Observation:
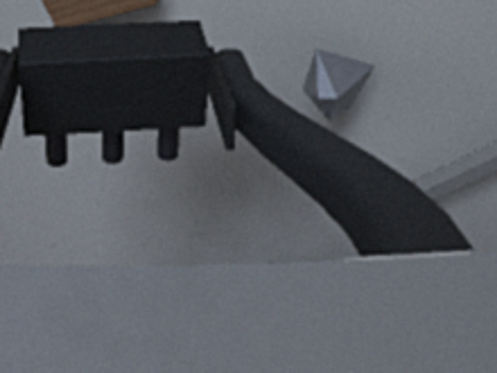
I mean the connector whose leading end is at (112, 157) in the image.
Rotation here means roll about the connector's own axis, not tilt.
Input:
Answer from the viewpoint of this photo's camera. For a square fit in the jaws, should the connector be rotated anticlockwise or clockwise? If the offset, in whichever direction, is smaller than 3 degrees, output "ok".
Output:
clockwise
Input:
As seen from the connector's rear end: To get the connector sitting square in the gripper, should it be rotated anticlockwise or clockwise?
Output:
clockwise
